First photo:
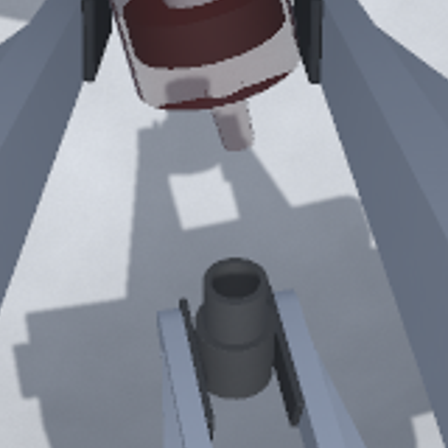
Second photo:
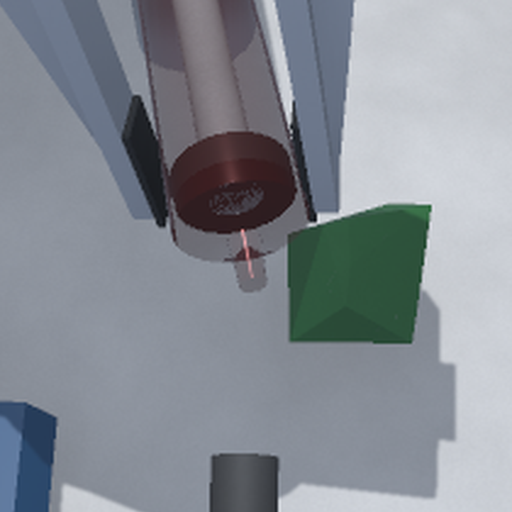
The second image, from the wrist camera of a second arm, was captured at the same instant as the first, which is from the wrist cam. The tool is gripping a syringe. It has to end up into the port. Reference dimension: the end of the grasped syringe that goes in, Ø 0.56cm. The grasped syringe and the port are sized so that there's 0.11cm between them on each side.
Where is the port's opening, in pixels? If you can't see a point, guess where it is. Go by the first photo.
[235, 280]

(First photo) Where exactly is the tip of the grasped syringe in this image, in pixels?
[239, 143]

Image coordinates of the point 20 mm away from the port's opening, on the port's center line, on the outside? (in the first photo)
[236, 189]

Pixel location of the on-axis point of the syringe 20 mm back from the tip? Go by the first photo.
[205, 17]

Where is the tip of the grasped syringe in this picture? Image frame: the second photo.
[253, 285]

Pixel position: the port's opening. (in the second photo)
[244, 457]

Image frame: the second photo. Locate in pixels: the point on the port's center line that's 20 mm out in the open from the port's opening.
[247, 330]

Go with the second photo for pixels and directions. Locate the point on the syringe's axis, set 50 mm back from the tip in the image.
[209, 67]

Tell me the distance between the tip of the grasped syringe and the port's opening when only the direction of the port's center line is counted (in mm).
28 mm

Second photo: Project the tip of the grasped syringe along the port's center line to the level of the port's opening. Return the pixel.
[249, 458]

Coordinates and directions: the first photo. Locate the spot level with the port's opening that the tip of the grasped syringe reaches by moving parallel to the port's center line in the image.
[238, 274]

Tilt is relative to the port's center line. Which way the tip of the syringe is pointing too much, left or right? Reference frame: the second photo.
It points too much to the right.

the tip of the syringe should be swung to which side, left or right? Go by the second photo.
left

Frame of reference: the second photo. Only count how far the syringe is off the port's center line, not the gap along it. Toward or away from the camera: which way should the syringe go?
Toward the camera

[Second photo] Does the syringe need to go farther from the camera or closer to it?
Closer to the camera, by 1 mm.

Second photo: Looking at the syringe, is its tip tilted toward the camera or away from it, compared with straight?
toward

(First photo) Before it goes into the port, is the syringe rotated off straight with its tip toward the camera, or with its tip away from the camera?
It's rotated with its tip toward the camera.

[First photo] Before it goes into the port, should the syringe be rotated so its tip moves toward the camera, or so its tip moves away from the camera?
It should be rotated so its tip moves away from the camera.
